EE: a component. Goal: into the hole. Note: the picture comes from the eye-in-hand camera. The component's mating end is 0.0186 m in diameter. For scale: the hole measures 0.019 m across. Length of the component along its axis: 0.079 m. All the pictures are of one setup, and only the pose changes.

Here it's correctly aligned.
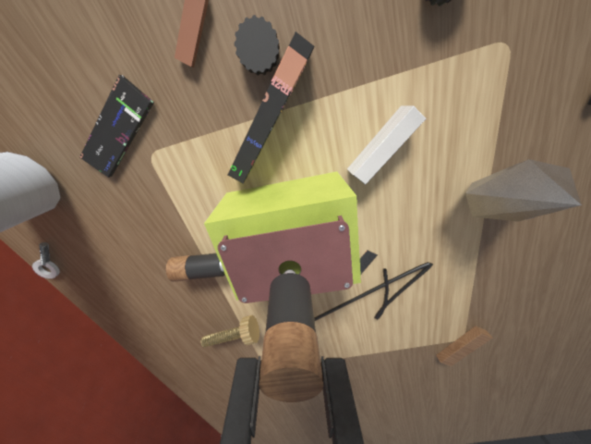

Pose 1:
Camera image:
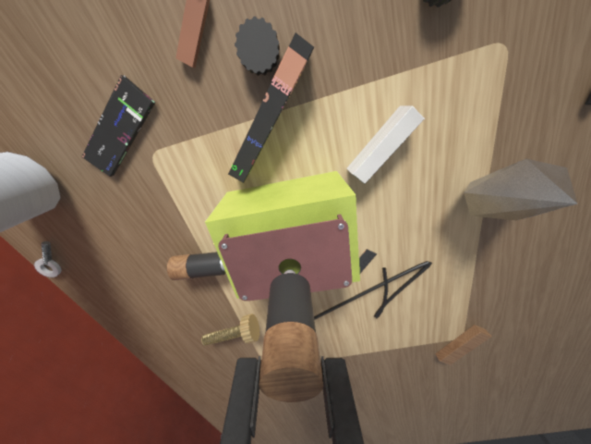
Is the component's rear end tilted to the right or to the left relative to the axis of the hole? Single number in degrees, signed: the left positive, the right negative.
0
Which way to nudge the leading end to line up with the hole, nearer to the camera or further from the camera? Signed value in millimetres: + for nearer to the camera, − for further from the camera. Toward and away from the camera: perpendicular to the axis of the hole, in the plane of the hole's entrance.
0.0
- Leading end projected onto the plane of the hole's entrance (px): (289, 267)
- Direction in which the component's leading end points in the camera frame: [0.01, -0.47, 0.88]

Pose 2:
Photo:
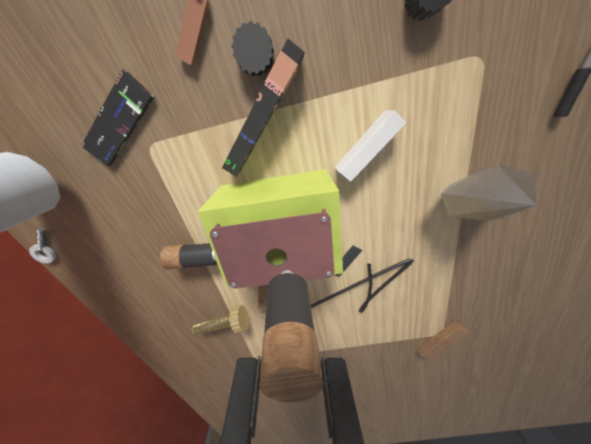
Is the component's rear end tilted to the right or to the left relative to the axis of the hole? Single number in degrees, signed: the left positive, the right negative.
-2
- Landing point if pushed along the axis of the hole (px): (287, 257)
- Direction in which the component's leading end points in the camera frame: [-0.02, -0.47, 0.88]

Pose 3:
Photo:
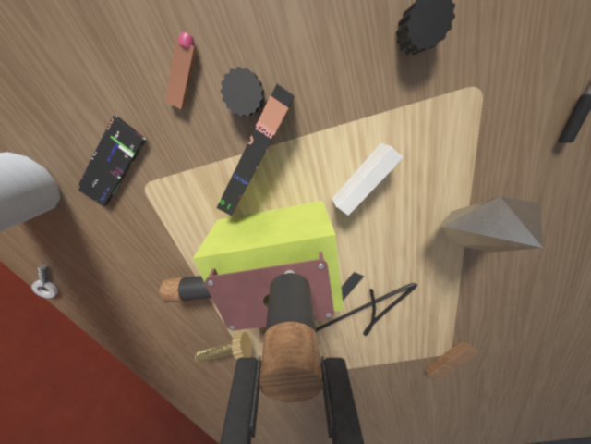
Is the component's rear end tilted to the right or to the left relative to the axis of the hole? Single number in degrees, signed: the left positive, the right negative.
0
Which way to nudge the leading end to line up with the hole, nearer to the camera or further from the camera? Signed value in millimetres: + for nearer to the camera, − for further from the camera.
-31.5
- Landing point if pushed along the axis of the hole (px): (289, 273)
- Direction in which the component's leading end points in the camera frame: [0.01, -0.47, 0.88]

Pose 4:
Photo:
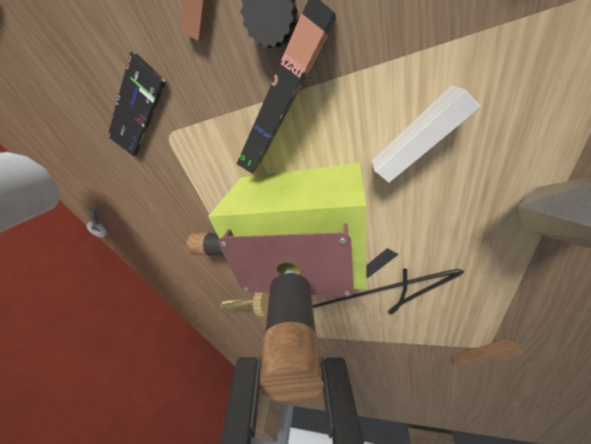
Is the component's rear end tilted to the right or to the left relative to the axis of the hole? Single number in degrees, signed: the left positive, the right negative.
-9
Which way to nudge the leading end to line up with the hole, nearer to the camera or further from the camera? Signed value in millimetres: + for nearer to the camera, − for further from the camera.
-0.3
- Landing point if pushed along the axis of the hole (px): (290, 271)
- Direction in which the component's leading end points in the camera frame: [0.01, -0.47, 0.88]

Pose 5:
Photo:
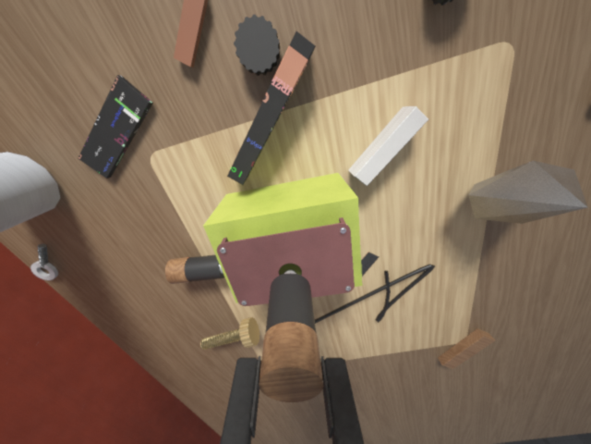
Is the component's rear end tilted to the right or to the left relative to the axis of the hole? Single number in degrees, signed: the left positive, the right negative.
0
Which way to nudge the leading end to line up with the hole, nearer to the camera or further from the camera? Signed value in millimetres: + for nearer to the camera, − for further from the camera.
0.0
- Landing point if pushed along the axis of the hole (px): (290, 272)
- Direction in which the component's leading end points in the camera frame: [0.01, -0.47, 0.88]

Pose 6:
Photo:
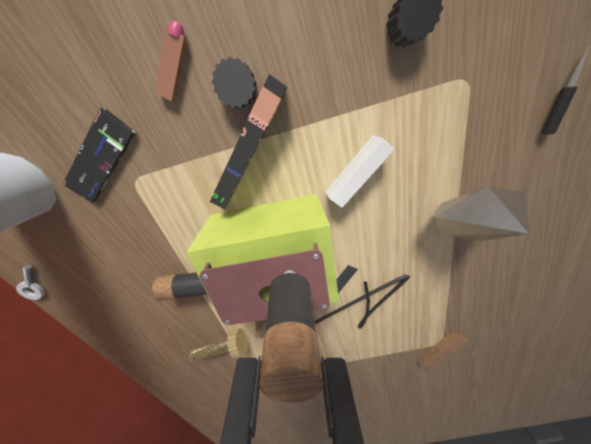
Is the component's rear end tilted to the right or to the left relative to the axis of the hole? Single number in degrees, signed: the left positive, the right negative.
2
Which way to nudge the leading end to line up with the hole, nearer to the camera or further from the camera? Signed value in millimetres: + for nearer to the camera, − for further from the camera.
-25.2
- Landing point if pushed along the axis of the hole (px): (289, 271)
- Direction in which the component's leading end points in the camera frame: [0.01, -0.47, 0.88]

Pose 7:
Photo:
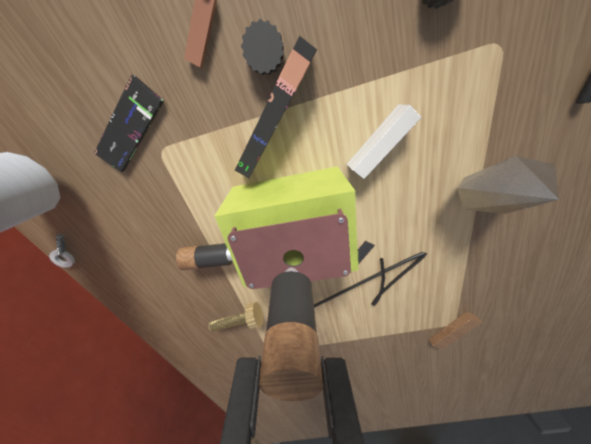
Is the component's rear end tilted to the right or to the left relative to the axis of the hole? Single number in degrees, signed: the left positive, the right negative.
1
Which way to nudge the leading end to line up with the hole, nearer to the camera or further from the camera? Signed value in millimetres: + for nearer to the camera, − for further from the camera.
-5.6
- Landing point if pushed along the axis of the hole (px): (291, 253)
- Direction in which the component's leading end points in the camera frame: [0.03, -0.50, 0.86]
